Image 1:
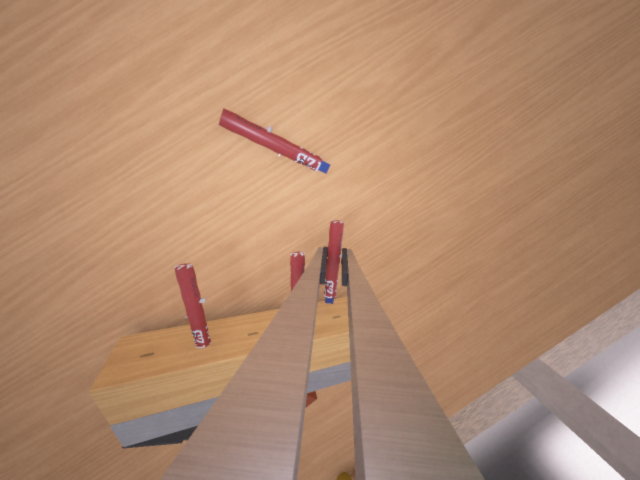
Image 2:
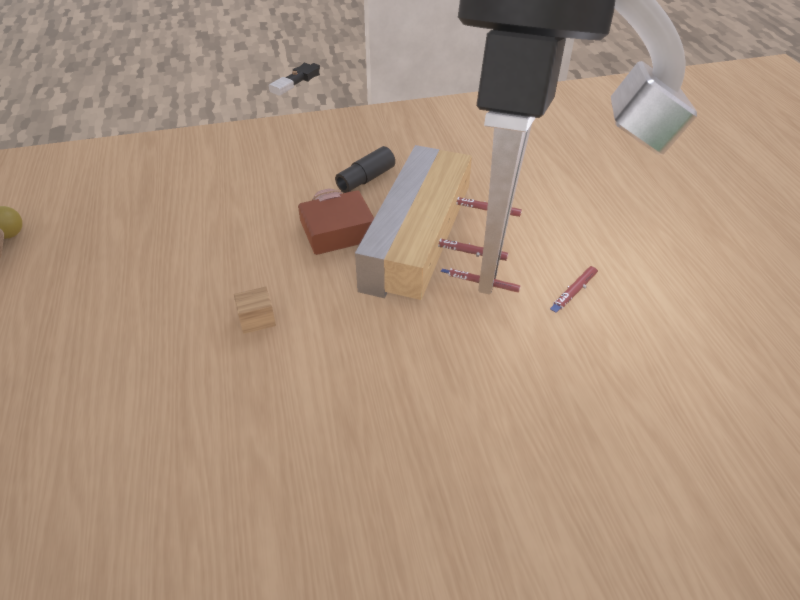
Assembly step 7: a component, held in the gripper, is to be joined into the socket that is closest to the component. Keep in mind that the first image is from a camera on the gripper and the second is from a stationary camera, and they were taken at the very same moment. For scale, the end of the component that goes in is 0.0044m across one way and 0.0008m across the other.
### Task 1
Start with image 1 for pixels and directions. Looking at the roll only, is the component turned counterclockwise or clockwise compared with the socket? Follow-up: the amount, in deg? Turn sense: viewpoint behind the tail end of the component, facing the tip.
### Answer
Unclear from this view: somewhere between 33 degrees clockwise and 1 degree clockwise. I'd look again from closer, or from another side.
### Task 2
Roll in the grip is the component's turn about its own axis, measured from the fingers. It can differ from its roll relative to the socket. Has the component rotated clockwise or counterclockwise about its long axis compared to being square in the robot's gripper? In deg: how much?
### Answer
Unclear from this view: somewhere between 7 degrees clockwise and 25 degrees counterclockwise. A closer look or another angle would help.
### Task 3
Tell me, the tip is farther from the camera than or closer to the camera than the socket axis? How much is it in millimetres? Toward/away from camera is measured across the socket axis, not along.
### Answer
farther, 3 mm
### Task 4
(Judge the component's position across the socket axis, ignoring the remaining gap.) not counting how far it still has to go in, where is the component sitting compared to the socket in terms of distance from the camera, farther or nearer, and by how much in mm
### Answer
farther, 3 mm
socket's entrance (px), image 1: (336, 316)
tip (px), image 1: (329, 303)
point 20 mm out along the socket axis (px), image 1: (340, 286)
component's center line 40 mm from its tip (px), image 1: (336, 232)
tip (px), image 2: (441, 270)
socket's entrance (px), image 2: (429, 265)
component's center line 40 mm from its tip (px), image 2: (510, 286)
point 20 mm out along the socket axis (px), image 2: (463, 273)
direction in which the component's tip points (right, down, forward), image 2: [-0.94, -0.24, 0.22]
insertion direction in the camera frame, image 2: [-0.95, -0.22, 0.22]
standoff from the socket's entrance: 6 mm
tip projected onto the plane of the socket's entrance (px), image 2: (430, 267)
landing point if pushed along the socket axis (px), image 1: (328, 312)
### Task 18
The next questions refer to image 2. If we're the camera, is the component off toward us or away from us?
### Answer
away from us
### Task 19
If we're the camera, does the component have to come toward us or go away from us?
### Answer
toward us
